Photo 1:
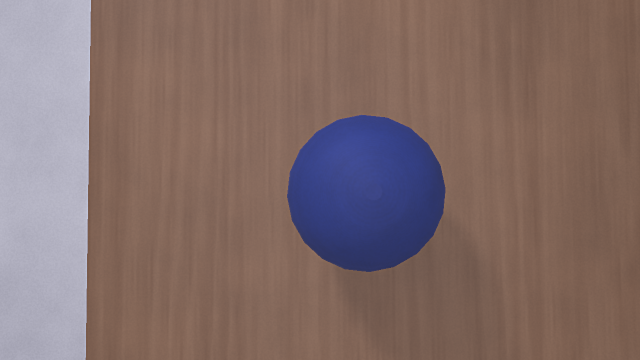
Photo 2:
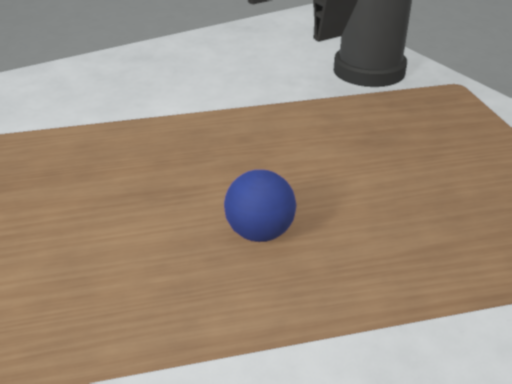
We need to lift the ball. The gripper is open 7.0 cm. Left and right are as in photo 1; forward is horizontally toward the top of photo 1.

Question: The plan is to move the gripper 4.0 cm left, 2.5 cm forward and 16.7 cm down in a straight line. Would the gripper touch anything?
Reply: Yes
